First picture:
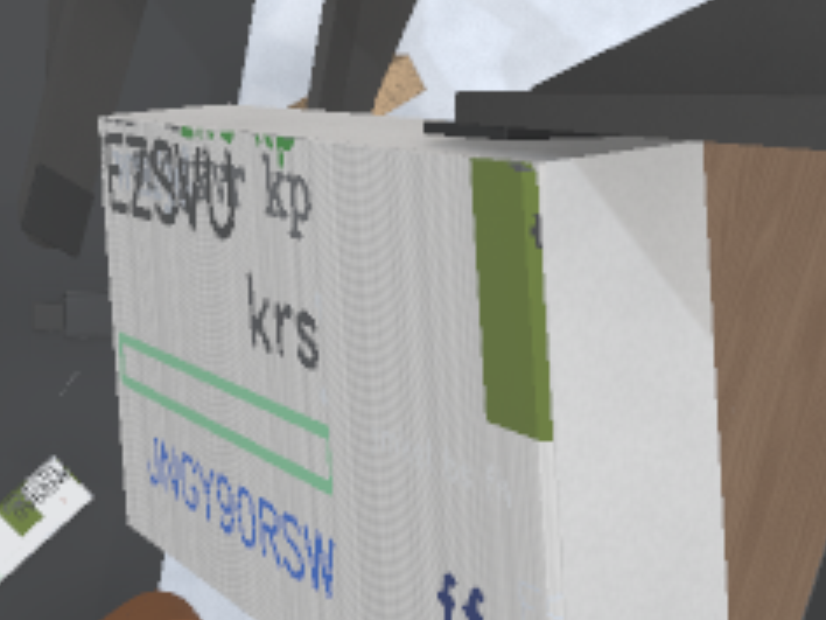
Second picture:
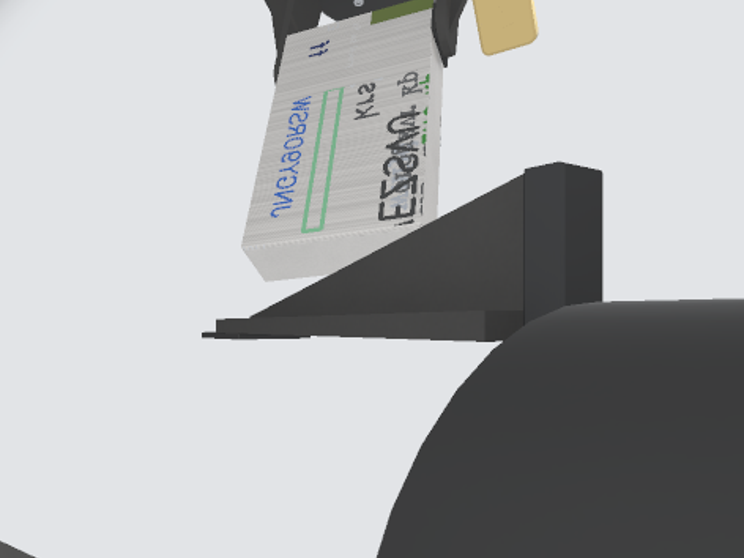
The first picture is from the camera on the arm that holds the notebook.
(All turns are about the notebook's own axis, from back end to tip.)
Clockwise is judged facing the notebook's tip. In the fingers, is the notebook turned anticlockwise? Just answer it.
No

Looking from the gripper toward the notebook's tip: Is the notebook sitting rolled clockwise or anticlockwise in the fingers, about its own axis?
Anticlockwise
